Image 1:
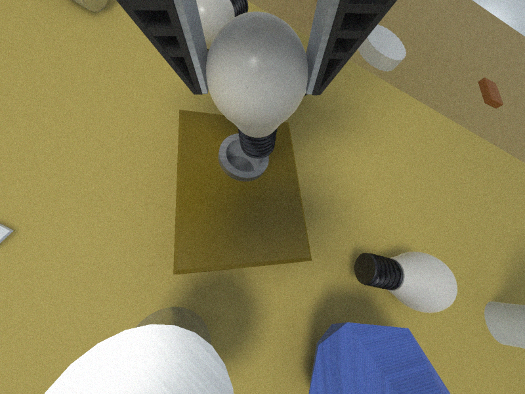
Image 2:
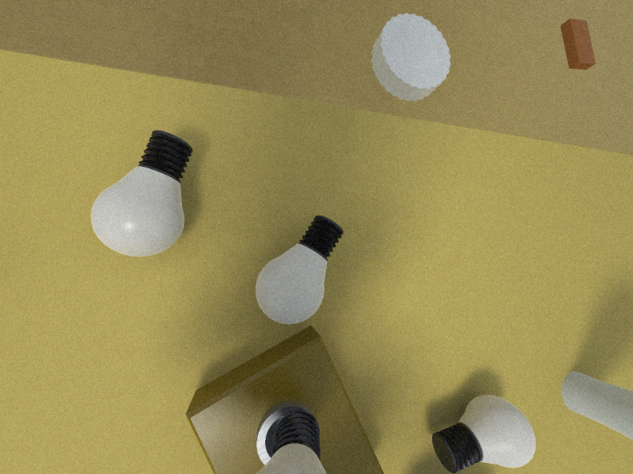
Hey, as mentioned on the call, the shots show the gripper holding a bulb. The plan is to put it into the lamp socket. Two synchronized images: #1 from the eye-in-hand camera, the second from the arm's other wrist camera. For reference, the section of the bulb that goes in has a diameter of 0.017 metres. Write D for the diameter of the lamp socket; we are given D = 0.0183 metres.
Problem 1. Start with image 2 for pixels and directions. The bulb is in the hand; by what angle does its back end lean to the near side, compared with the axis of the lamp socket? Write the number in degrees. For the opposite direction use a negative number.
-2

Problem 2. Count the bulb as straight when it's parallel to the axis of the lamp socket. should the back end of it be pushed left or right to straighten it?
right

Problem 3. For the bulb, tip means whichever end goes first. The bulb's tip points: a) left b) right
b

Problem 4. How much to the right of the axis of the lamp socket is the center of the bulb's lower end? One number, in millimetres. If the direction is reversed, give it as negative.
4.8

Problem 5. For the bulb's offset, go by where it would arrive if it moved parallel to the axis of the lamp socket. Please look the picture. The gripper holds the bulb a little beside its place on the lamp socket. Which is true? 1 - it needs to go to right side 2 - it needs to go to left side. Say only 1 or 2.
2

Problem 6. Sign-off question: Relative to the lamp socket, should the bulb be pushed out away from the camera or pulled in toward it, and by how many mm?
Out away from the camera, 4.5 mm
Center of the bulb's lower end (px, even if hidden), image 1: (257, 144)
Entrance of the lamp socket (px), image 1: (244, 154)
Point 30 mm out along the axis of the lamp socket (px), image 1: (262, 111)
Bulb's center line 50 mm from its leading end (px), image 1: (257, 32)
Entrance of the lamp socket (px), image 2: (287, 438)
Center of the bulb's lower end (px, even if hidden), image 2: (298, 429)
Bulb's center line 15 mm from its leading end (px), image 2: (295, 463)
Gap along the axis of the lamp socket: 4.5 mm
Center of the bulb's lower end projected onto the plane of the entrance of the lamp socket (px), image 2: (296, 422)
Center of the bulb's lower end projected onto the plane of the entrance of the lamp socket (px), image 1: (255, 149)

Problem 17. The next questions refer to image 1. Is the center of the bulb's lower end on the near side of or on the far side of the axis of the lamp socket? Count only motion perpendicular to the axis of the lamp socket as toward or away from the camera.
Far side

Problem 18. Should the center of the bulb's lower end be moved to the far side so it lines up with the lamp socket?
No
